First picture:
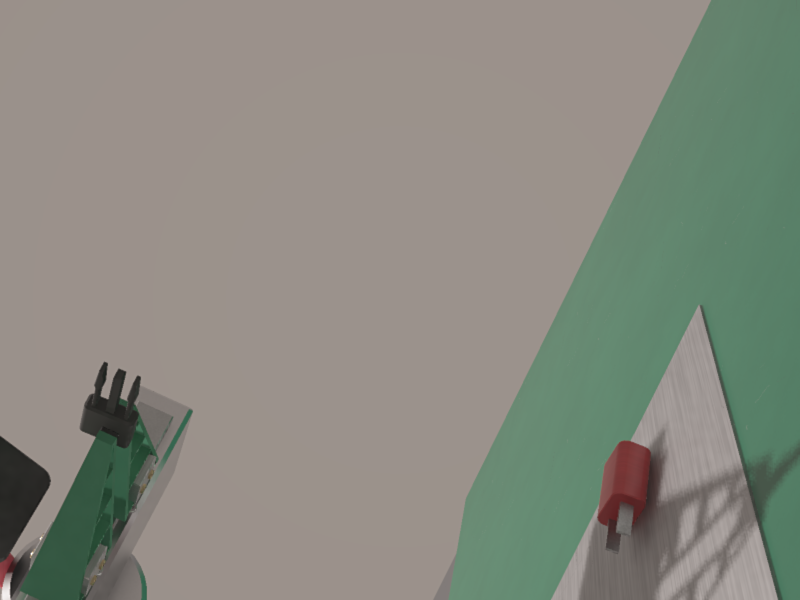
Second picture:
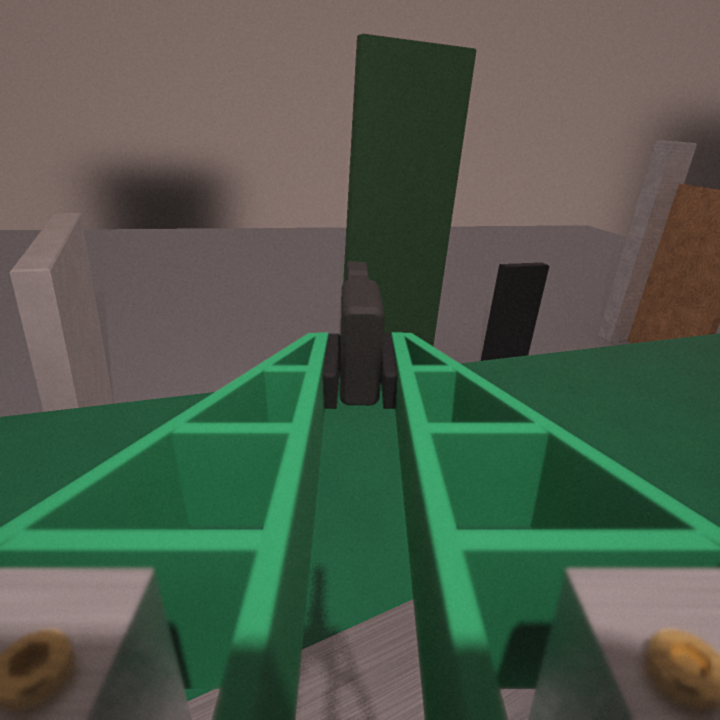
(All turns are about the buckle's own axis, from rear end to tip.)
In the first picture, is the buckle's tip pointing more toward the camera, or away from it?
toward
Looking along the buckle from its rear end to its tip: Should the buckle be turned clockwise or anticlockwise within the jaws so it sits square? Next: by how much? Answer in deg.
2° anticlockwise
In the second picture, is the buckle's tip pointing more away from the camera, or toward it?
away
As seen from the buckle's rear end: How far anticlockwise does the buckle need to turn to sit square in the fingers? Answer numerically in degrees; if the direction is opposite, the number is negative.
+2
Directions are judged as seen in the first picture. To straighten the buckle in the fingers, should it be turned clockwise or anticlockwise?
clockwise
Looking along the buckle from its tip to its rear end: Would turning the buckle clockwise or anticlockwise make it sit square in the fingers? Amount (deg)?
2° clockwise
